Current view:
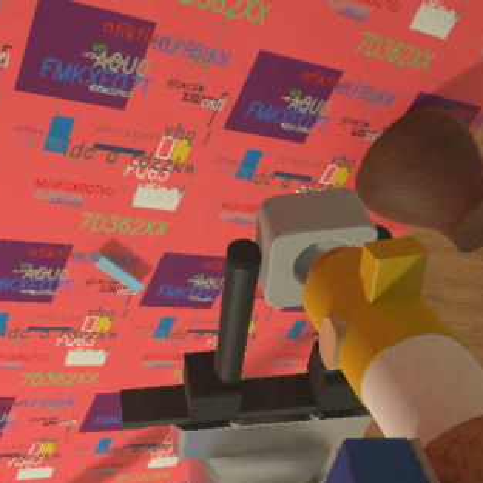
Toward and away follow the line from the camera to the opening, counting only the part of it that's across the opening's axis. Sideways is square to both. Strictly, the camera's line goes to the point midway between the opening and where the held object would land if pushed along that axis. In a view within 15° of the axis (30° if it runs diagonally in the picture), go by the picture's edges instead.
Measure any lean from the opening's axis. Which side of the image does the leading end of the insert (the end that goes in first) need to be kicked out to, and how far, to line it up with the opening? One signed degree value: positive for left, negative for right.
-7°
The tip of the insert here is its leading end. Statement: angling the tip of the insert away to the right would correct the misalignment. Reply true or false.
true
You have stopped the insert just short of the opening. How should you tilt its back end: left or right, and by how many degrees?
Left, 7°
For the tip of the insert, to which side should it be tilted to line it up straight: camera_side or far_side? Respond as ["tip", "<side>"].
["tip", "camera_side"]
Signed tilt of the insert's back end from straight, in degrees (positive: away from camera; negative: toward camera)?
-5°
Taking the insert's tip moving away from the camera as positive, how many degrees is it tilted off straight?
5°
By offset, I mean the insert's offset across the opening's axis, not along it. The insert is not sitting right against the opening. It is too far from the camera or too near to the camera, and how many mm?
Too near to the camera, by 34.7 mm.
